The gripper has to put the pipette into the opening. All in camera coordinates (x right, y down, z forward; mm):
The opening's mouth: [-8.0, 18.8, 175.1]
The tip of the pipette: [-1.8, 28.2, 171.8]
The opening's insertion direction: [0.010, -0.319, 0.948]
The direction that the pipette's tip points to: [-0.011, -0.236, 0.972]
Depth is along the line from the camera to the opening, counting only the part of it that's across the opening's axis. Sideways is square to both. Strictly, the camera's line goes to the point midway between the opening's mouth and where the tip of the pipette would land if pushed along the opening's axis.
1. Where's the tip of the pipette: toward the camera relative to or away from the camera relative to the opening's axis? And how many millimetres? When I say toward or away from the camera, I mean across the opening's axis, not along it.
away, 7.4 mm

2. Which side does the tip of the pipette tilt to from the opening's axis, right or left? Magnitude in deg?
left, 1°

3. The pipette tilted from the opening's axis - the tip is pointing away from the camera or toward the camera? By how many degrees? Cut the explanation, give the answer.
away, 5°

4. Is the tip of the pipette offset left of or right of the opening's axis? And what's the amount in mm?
right, 7.0 mm
